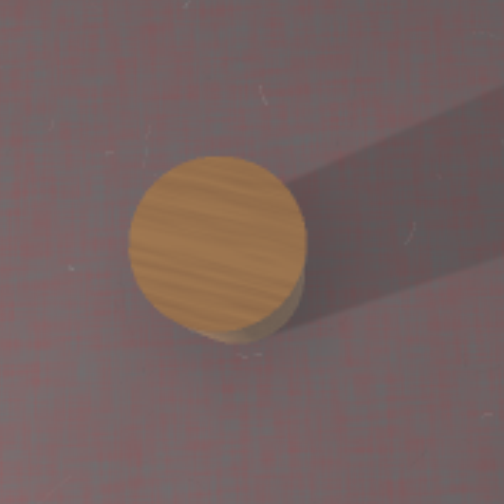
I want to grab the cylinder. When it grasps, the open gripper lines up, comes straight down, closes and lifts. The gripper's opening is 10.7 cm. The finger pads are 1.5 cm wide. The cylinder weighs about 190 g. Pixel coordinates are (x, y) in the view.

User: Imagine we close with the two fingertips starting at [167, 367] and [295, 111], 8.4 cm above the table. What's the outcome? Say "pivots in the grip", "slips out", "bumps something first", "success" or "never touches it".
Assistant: success
